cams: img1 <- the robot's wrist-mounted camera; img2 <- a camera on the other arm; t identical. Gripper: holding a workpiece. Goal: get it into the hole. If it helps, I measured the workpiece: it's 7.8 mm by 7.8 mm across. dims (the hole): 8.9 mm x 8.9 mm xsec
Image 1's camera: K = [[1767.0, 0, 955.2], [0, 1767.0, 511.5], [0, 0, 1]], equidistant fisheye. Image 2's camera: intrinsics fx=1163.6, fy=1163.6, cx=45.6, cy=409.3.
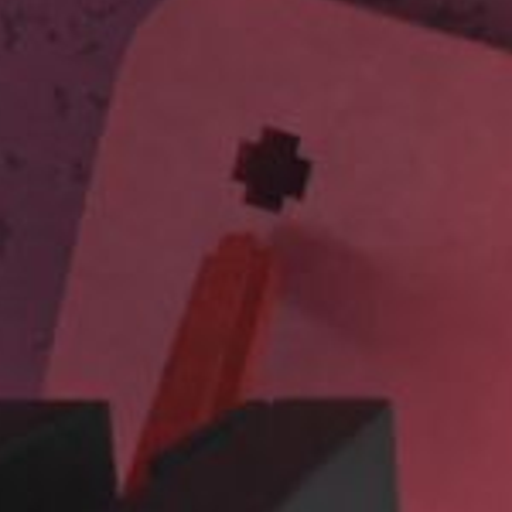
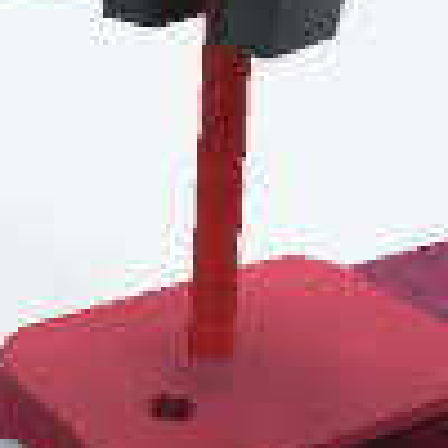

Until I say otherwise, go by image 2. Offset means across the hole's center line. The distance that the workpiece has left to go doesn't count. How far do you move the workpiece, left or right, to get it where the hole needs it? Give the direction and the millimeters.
6.2 mm left
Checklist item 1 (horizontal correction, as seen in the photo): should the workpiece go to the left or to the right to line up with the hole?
Left
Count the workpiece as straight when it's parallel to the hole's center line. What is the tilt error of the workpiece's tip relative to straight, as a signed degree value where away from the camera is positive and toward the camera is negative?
-20°
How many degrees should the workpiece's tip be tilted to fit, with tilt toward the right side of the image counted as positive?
-3°
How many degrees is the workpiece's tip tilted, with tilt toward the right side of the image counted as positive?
3°
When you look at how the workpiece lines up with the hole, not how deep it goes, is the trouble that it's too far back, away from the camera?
Yes
